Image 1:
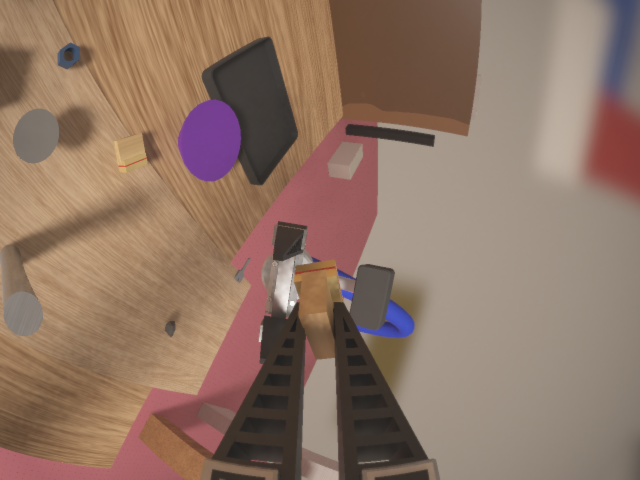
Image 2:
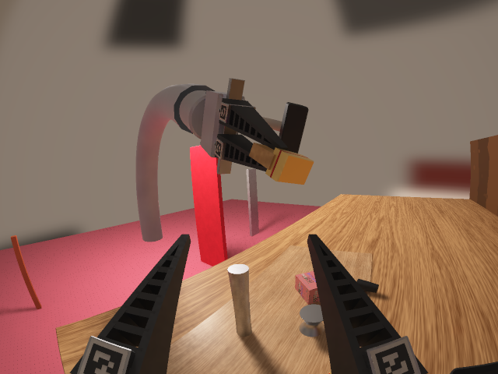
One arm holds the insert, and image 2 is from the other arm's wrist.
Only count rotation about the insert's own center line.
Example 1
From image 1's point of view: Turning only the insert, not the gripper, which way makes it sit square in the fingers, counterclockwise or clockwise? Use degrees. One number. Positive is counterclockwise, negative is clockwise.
-11
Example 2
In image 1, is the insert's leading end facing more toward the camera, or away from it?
away
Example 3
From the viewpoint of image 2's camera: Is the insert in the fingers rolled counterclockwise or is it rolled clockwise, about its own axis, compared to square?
clockwise
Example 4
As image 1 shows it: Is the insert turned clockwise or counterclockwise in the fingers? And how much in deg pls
counterclockwise, 11°
